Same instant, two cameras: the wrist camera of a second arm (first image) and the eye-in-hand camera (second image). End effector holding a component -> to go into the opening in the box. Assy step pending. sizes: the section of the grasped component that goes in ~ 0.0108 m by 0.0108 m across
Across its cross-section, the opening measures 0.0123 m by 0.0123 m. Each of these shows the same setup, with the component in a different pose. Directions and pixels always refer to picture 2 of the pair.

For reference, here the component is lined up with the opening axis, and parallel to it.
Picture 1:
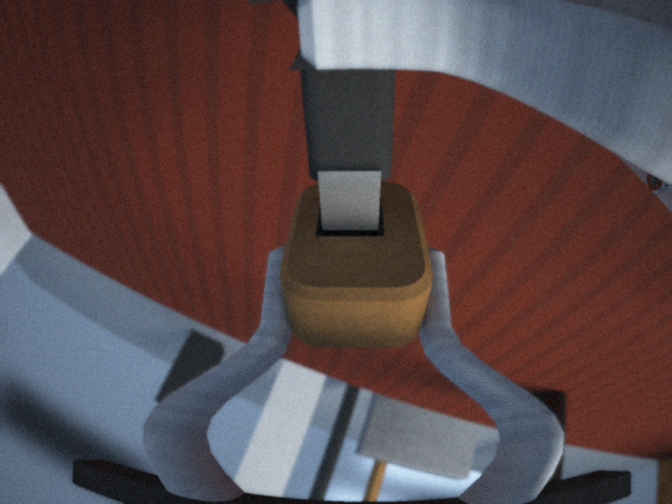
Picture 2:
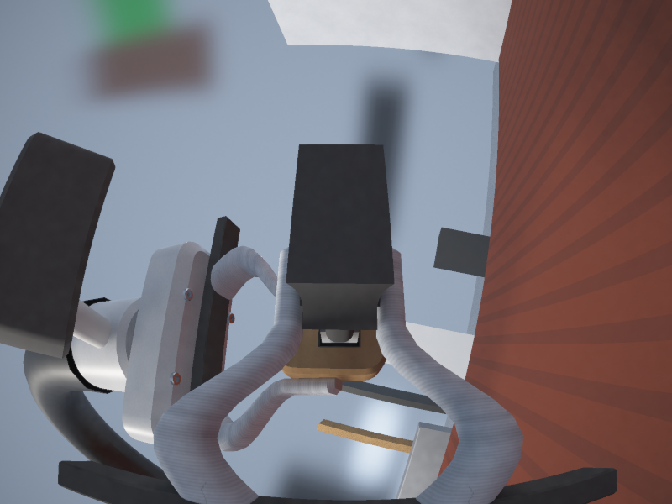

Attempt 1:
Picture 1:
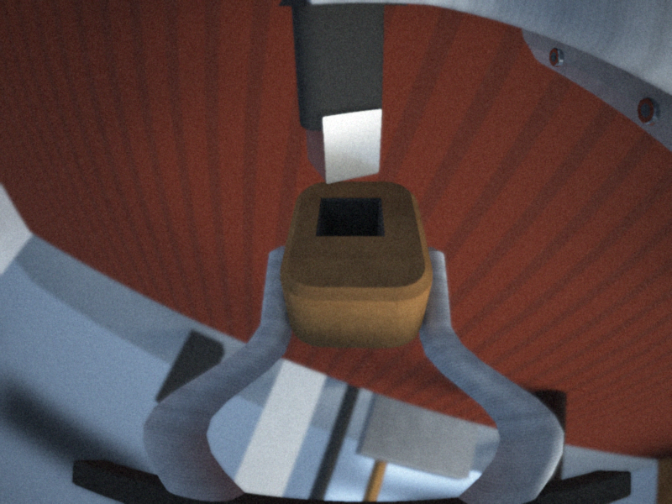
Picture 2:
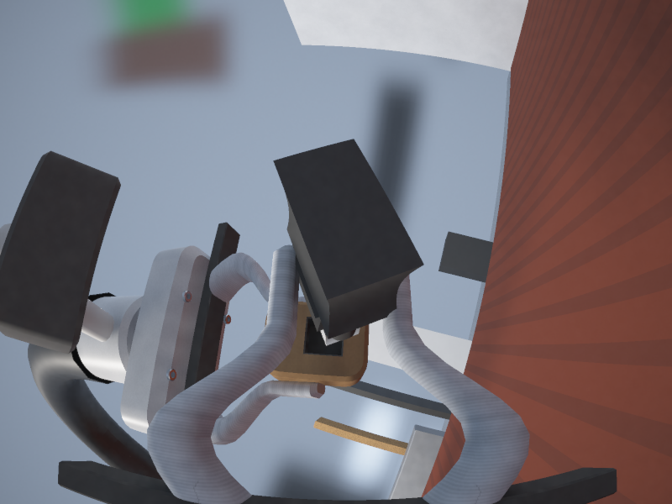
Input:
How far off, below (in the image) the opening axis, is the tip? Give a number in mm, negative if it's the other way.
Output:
-1.4
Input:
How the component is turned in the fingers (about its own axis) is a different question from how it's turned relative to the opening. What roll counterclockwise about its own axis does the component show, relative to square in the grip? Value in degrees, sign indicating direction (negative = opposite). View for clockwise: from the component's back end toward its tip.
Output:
22
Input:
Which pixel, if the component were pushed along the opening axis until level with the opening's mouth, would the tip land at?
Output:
(336, 332)
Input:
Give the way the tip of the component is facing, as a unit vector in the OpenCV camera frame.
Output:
[0.00, 0.44, 0.90]
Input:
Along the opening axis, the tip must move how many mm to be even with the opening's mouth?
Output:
9.2 mm

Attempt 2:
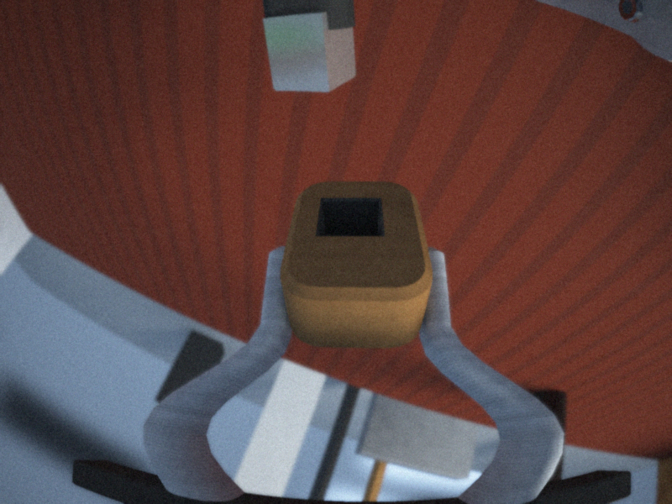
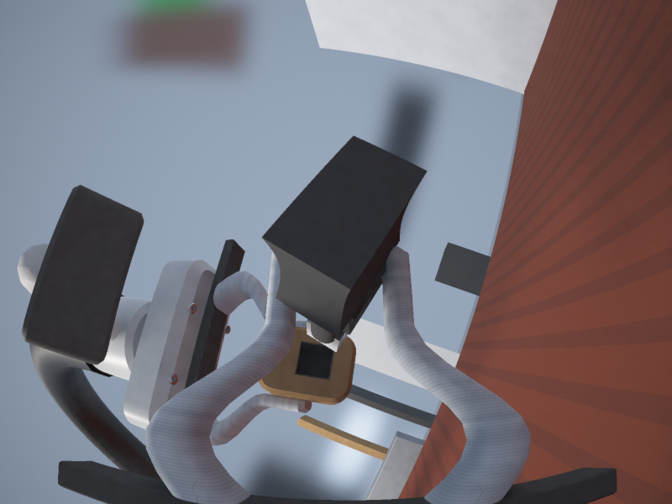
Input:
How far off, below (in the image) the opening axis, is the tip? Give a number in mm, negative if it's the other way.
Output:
-5.1
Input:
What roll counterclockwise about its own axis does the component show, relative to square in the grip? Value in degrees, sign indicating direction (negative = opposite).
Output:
-31
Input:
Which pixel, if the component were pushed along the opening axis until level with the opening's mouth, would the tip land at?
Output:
(328, 347)
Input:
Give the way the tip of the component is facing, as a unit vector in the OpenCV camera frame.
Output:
[-0.06, 0.48, 0.88]
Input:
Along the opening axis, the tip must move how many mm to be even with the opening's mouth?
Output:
26.6 mm

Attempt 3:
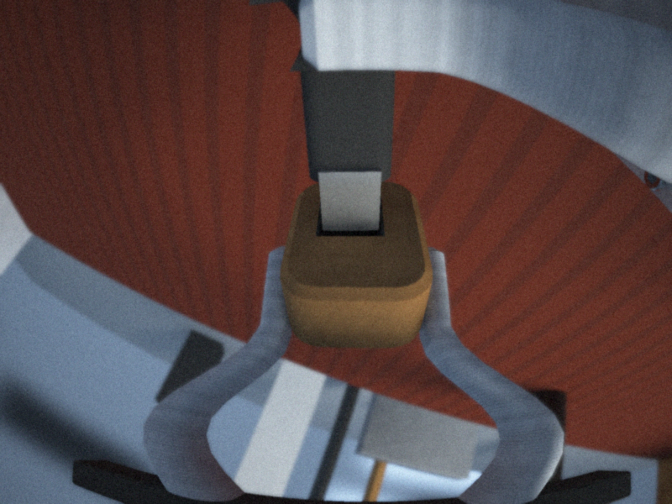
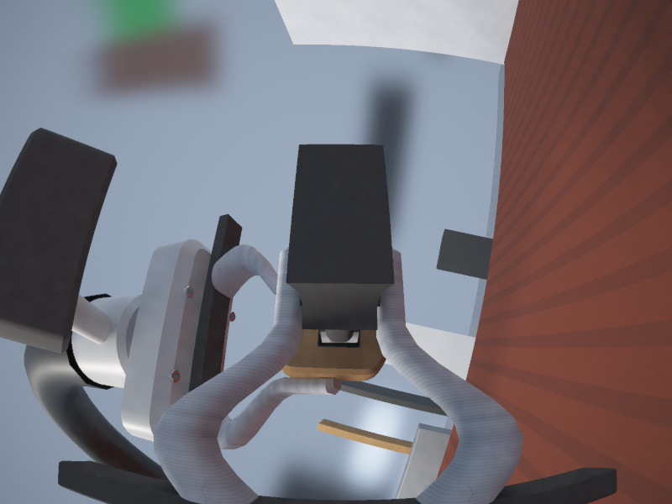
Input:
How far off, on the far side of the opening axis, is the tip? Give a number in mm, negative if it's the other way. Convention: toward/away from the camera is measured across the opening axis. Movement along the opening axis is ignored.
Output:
0.0
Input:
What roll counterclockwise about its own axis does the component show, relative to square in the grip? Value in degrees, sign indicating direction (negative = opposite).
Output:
0
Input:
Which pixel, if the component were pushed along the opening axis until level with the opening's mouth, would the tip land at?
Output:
(339, 326)
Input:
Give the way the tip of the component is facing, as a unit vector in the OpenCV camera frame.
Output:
[0.02, 0.45, 0.89]
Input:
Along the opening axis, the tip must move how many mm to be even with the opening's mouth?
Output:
0.1 mm
